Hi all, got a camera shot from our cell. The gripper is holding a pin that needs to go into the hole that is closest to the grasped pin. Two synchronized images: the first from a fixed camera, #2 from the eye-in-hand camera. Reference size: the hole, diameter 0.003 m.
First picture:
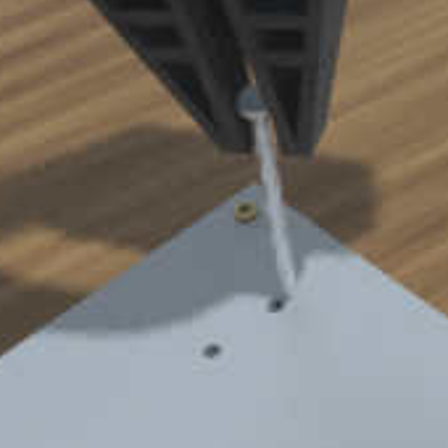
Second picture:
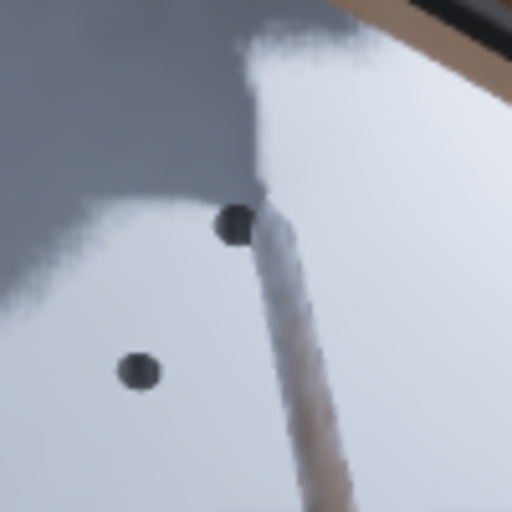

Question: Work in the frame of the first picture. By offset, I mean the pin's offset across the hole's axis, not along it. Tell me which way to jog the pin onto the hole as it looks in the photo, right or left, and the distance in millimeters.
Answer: Left, 2.4 millimeters
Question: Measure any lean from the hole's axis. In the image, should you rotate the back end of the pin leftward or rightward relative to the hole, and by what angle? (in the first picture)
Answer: Leftward, 5°
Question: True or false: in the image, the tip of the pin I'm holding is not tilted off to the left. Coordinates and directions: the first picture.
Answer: False
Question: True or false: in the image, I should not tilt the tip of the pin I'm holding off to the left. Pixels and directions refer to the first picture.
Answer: True
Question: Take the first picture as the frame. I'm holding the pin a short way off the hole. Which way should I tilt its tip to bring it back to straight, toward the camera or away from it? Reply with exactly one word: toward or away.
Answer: toward
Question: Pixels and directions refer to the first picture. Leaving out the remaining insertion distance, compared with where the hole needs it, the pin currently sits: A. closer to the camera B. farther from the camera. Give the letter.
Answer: B
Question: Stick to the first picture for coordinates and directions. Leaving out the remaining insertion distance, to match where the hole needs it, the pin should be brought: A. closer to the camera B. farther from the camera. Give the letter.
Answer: A
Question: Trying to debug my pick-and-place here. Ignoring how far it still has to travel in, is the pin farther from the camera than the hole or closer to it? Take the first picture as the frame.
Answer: Farther
